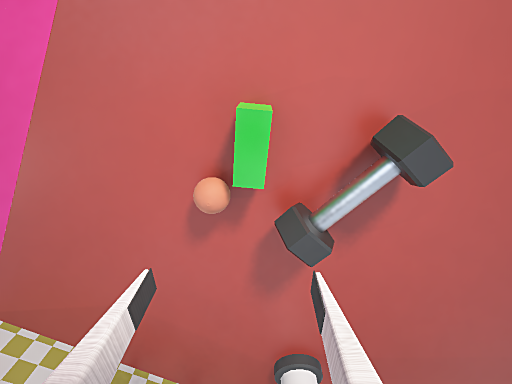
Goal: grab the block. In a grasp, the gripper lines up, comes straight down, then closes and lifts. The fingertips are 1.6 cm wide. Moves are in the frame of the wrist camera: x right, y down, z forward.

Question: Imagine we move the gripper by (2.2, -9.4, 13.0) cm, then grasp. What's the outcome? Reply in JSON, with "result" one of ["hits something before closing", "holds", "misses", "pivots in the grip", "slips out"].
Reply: {"result": "holds"}
